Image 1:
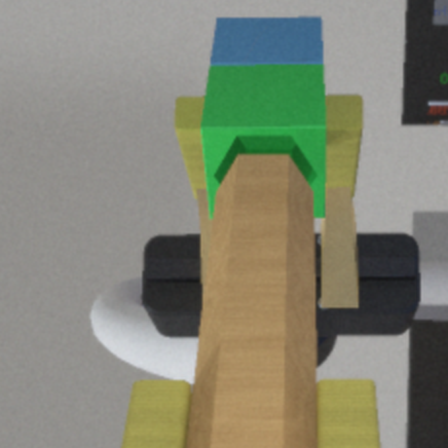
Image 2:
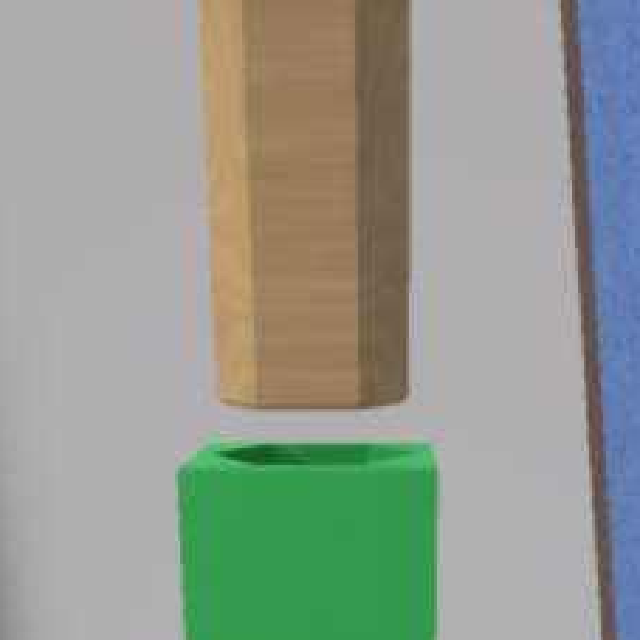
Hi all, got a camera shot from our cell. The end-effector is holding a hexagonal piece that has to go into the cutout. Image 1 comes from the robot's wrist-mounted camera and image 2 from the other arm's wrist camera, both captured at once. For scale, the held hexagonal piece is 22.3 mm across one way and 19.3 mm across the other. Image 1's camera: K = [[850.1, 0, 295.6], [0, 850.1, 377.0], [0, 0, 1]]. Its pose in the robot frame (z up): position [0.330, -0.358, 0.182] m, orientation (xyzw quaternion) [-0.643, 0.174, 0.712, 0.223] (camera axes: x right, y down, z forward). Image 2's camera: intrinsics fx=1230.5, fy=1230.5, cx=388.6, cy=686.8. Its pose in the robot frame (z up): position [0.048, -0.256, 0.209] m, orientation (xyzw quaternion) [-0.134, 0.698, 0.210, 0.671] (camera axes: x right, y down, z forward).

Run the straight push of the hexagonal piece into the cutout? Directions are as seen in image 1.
Yes. It's lined up and straight, so slide it straight in.
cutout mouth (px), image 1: (265, 175)
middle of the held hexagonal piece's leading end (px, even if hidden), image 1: (264, 190)
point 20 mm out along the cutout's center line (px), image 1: (263, 227)
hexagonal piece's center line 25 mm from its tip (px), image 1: (261, 258)
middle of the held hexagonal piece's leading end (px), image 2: (313, 403)
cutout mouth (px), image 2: (313, 453)
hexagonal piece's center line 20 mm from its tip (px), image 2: (309, 219)
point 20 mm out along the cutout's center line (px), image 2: (310, 273)
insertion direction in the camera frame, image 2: [0.00, 0.95, 0.30]
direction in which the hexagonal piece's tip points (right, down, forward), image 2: [0.00, 0.95, 0.30]
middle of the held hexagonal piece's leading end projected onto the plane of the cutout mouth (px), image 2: (313, 453)
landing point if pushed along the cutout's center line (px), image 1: (265, 176)
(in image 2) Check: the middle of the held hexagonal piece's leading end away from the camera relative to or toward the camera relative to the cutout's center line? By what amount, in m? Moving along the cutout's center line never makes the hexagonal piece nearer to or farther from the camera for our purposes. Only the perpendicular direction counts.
0.0002 m toward
